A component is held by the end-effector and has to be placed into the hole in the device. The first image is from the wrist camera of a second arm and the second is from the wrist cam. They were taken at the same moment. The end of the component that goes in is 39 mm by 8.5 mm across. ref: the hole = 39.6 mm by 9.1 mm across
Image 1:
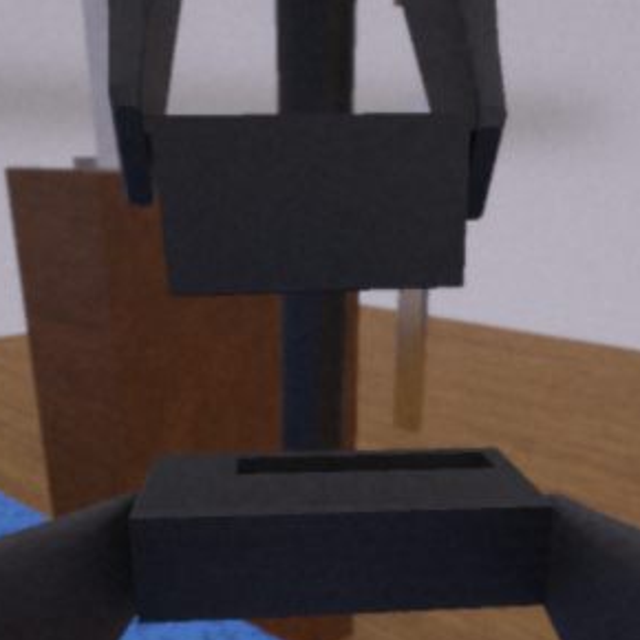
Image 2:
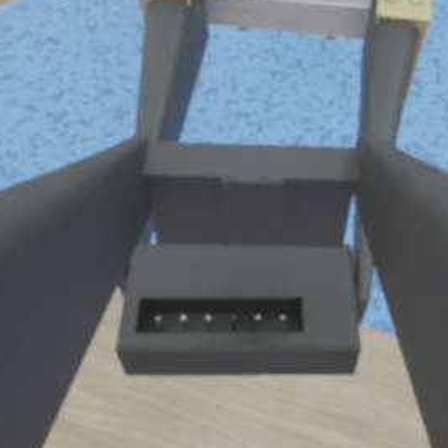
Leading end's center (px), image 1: [317, 287]
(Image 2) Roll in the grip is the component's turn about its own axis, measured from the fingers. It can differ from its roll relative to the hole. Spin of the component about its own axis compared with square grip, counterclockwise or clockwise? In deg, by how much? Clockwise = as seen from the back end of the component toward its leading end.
0 degrees
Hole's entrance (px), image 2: [220, 314]
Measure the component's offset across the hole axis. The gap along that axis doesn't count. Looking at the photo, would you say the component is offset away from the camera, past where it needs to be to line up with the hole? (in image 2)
Yes
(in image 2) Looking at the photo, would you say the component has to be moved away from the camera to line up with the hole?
No
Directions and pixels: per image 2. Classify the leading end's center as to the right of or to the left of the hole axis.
Right
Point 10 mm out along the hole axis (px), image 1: [365, 399]
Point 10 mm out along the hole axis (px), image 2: [218, 294]
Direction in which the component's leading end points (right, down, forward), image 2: [-0.06, 0.72, 0.69]
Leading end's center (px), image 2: [250, 230]
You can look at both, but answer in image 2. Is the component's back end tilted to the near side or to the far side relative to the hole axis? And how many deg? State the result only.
5 degrees to the far side
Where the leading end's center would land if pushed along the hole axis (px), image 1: [320, 475]
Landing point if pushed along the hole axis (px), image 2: [252, 291]
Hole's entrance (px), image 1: [365, 462]
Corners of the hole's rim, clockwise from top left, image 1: [237, 457], [482, 452], [496, 467], [236, 474]
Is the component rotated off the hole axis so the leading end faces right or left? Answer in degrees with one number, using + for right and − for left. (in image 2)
-2
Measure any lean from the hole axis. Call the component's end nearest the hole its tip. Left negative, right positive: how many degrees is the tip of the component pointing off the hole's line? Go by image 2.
-2°
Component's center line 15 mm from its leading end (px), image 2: [252, 182]
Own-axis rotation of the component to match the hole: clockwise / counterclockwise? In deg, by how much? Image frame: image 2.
0 degrees
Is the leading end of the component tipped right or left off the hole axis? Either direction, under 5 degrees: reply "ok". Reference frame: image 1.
ok
